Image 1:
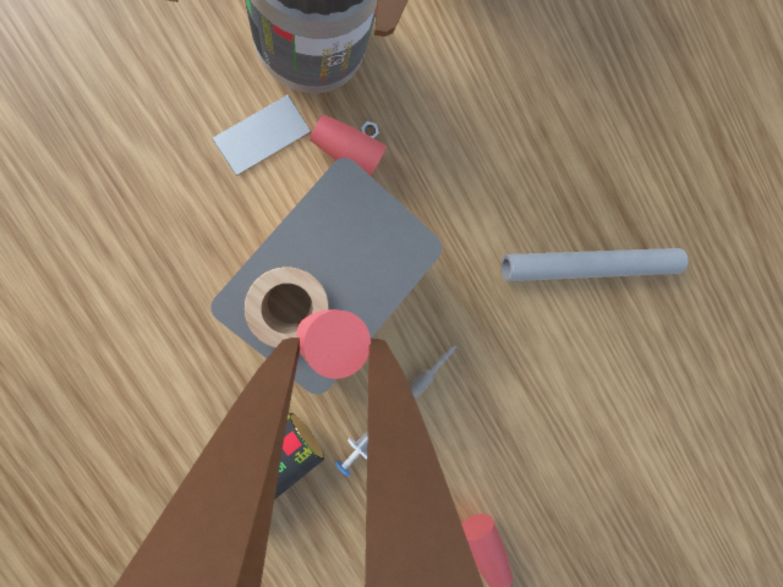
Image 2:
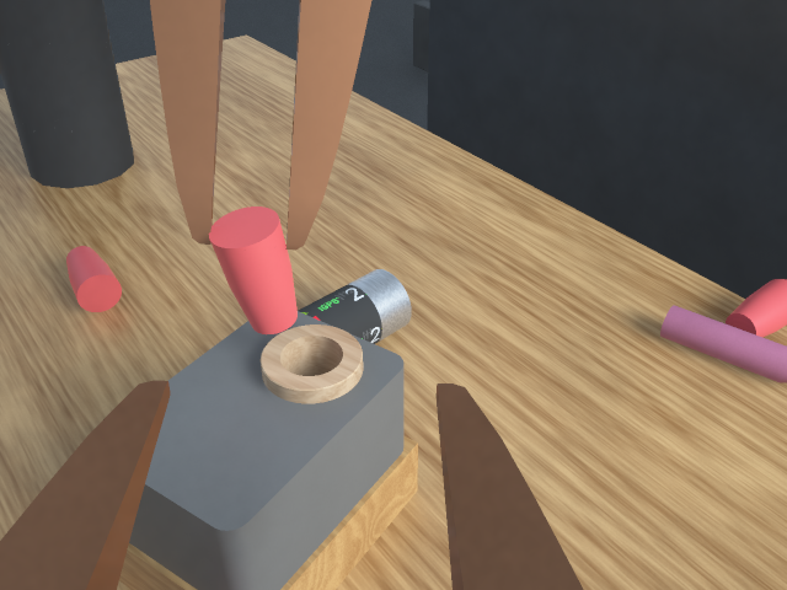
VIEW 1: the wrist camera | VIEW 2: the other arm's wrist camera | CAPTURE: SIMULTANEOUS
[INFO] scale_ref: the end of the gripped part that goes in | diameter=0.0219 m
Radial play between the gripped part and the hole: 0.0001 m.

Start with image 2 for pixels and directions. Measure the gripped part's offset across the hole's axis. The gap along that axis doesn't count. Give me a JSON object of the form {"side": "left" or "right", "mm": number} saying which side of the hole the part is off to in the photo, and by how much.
{"side": "left", "mm": 11.6}
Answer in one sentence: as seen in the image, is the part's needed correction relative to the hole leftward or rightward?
Its needed correction is rightward.
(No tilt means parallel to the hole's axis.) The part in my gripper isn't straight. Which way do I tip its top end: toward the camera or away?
Away from the camera.
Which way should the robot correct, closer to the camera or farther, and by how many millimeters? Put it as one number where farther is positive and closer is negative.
-10.9 mm
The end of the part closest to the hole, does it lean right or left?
It leans right.
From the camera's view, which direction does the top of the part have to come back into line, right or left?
Right
